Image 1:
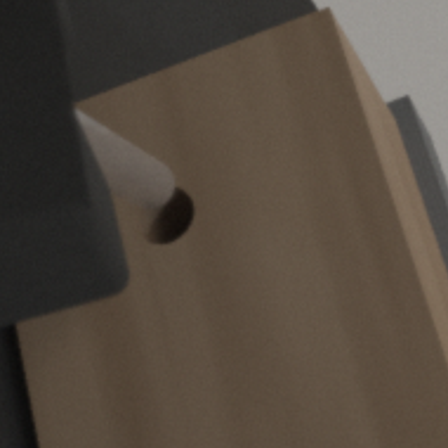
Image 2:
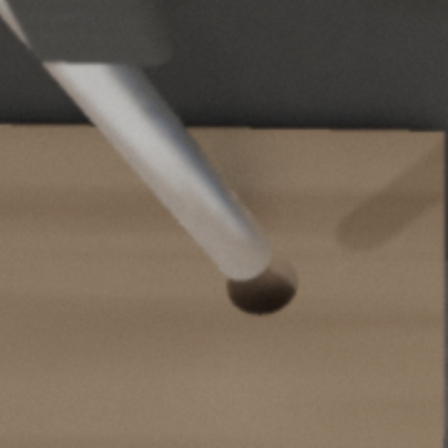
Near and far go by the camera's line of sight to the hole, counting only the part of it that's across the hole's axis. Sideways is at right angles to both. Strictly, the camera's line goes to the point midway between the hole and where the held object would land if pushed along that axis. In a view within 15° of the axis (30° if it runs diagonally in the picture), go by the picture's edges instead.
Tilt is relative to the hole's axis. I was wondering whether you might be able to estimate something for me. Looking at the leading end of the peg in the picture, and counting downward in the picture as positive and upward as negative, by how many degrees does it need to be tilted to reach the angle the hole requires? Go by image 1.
+4°

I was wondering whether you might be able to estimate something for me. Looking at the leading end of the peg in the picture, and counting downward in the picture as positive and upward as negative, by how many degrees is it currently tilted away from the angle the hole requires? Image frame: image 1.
-4°

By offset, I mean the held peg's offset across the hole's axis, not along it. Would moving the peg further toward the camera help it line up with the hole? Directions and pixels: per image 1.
No

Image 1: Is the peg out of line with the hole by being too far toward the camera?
Yes

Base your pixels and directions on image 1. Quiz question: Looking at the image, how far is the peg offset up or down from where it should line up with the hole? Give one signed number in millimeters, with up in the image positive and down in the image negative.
+1.4 mm

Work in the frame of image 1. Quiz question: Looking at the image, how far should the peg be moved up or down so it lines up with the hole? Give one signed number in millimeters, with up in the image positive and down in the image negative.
-1.4 mm

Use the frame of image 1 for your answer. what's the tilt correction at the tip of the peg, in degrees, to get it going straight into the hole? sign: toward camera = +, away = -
+16°

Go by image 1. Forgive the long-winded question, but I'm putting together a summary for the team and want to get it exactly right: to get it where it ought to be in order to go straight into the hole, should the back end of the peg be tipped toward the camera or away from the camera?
Away
